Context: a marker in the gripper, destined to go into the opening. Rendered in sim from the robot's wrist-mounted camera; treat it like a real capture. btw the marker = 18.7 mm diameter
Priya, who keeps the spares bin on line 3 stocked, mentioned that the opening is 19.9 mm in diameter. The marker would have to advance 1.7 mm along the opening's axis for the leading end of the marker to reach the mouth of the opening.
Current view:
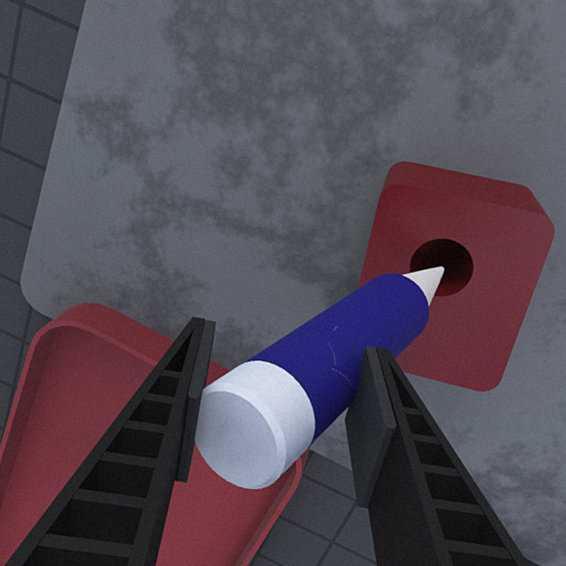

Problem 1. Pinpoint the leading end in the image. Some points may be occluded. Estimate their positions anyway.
(441, 269)

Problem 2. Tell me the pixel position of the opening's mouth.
(441, 268)

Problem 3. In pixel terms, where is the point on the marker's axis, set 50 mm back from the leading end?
(383, 317)

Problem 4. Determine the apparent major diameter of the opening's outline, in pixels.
64 px

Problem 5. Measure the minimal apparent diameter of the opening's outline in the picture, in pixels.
58 px

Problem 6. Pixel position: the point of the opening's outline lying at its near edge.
(439, 238)

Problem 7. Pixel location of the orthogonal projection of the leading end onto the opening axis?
(441, 269)

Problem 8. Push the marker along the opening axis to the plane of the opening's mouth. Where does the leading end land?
(441, 267)

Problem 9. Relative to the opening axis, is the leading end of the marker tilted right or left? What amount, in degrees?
right, 17 degrees

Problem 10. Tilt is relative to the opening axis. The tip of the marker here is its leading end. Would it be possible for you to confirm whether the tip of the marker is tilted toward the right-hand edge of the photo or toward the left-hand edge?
It is tilted toward the right-hand edge.

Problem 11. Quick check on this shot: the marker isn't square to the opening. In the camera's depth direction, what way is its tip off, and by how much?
Away from the camera, 7°

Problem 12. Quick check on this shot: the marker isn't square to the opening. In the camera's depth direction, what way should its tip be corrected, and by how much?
Toward the camera, 7°

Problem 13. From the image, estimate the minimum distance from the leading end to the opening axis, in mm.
0.1 mm
